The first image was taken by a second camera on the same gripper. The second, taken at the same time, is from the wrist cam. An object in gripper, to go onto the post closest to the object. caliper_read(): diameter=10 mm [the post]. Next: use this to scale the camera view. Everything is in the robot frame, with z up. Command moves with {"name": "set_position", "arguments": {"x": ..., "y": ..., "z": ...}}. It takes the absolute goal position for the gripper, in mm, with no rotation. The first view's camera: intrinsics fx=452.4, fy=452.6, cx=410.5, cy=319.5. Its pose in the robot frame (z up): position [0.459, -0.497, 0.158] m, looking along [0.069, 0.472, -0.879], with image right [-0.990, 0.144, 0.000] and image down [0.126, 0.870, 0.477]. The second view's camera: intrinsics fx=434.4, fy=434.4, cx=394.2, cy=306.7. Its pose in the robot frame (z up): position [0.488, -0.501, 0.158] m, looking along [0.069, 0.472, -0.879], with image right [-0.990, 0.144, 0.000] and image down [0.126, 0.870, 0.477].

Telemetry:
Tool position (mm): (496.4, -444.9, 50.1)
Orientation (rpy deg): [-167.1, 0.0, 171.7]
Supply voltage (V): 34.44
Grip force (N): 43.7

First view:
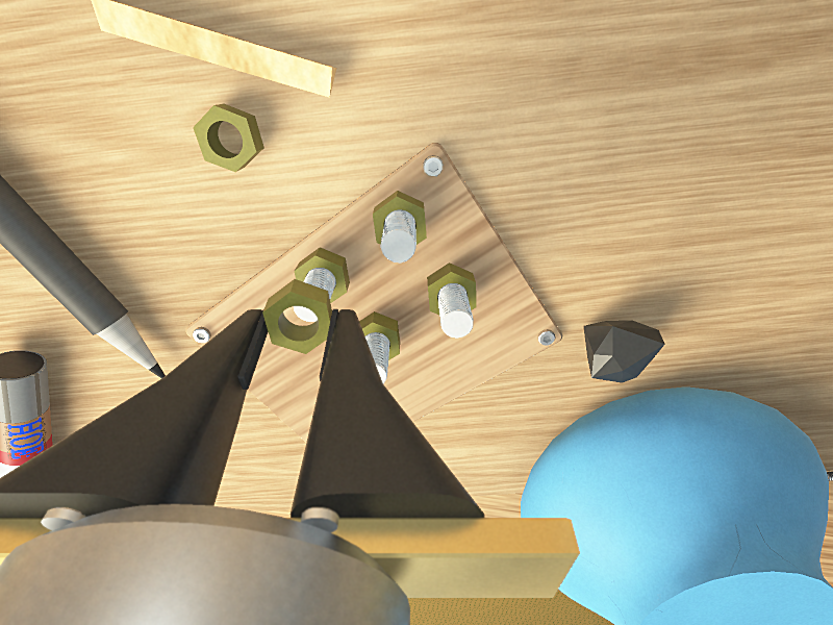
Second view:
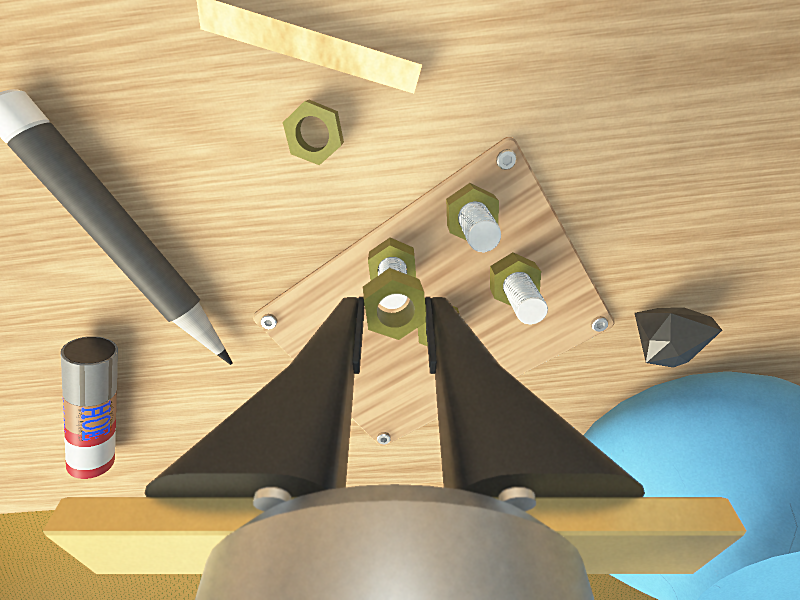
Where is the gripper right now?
(496.4, -444.9, 50.1)
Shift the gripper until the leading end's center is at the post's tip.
{"name": "set_position", "arguments": {"x": 497.2, "y": -440.9, "z": 41.2}}
